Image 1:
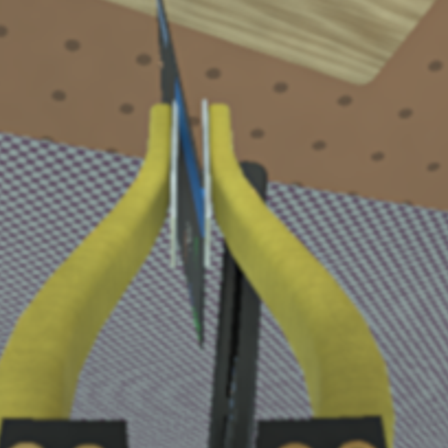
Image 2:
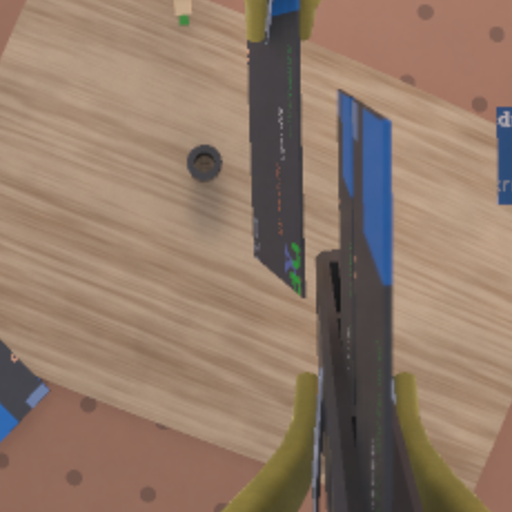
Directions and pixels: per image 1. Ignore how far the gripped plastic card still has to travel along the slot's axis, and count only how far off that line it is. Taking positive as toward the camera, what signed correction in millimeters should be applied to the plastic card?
+11.7 mm

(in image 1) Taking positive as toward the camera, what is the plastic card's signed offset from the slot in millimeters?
-11.7 mm

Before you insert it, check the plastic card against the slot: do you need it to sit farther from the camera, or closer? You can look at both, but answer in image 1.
Closer

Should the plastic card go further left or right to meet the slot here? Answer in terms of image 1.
right

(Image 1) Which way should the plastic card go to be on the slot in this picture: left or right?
right

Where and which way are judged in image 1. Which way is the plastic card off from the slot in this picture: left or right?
left

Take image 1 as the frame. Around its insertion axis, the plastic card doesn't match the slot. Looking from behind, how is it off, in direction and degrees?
Counter-clockwise by 15°

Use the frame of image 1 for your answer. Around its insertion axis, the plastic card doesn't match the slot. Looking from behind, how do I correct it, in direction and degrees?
Clockwise by 15°

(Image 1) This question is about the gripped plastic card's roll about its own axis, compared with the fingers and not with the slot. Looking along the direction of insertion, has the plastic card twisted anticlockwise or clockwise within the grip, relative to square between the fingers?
anticlockwise

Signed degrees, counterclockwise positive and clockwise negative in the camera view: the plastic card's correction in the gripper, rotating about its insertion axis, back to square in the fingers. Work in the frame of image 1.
-10°

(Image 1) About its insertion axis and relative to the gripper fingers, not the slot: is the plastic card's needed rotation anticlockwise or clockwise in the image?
clockwise
